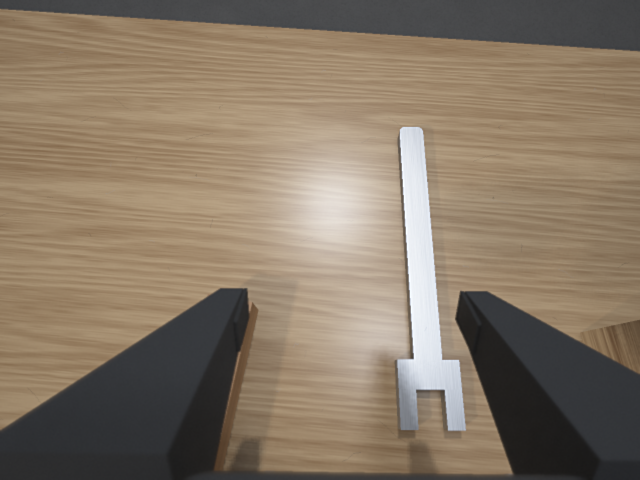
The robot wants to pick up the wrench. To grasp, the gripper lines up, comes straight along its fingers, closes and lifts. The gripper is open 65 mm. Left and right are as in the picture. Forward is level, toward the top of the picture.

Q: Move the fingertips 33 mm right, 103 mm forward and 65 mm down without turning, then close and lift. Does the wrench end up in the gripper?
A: No.
